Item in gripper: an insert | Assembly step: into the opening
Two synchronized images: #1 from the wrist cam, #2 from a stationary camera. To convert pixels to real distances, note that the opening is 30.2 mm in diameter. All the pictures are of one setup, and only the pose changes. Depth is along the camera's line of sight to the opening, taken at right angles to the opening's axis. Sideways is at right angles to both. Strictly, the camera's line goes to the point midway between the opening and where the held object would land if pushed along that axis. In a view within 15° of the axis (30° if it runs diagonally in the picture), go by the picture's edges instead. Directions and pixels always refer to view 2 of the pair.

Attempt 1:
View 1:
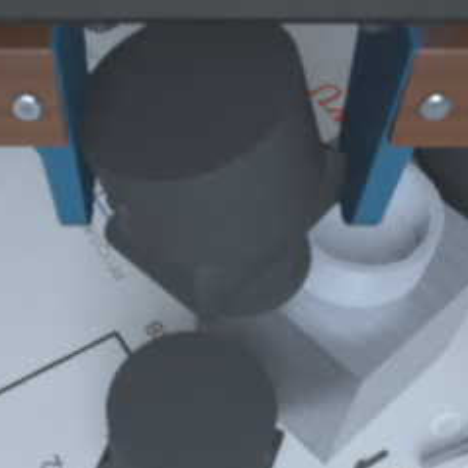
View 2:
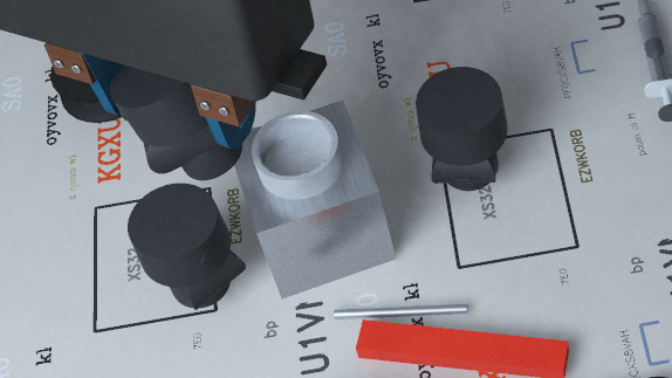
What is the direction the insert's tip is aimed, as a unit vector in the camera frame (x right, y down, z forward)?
[0.33, 0.64, 0.69]

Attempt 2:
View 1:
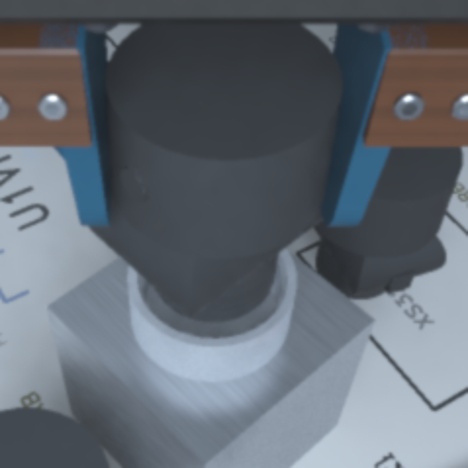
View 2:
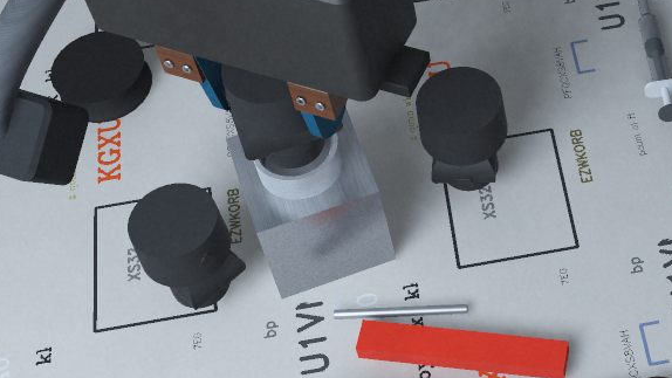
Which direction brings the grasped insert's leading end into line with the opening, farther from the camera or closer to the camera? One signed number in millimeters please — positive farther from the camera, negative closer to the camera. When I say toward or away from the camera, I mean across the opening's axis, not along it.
0.0
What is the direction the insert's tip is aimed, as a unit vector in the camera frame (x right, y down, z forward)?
[0.07, 0.58, 0.81]

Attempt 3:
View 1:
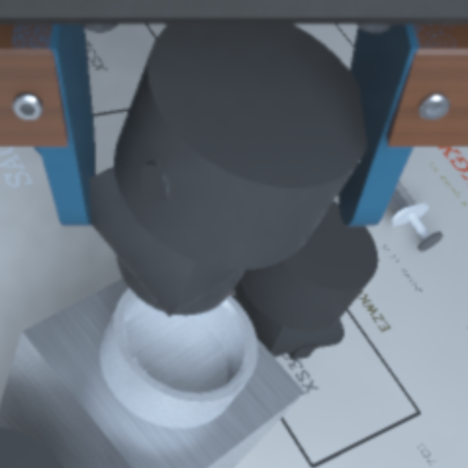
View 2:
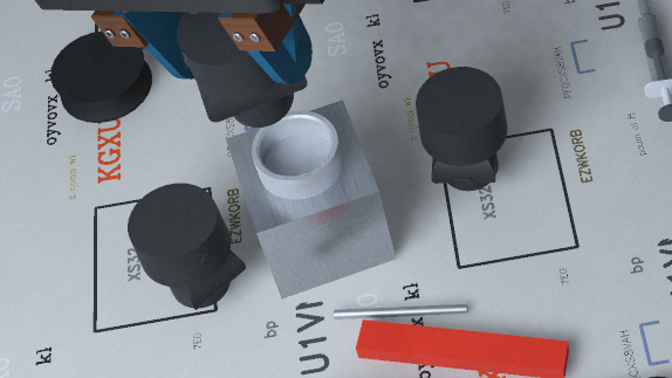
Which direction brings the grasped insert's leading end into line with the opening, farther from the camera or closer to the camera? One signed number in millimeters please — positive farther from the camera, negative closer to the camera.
-8.0
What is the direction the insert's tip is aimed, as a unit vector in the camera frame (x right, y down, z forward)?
[0.14, 0.53, 0.84]

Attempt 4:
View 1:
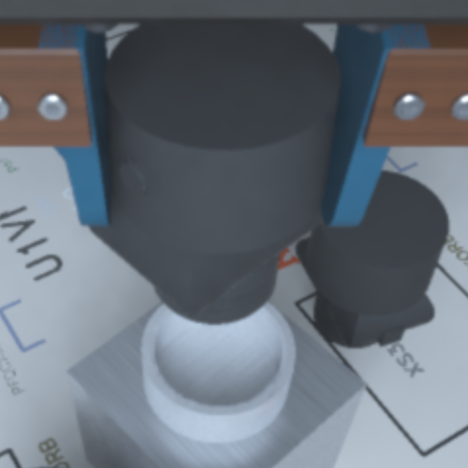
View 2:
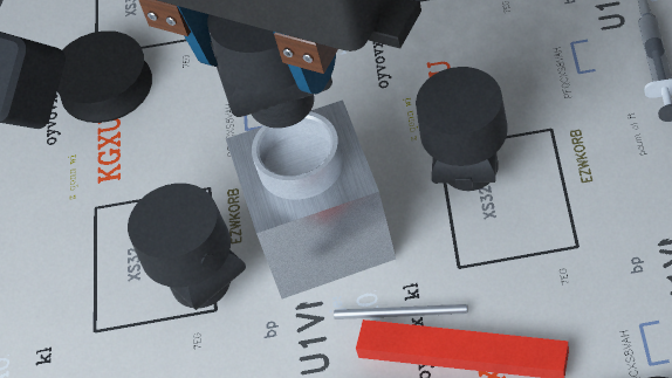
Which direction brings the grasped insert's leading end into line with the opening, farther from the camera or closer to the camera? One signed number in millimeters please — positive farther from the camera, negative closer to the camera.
-3.2
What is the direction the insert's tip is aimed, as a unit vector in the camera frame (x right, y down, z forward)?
[0.06, 0.62, 0.78]
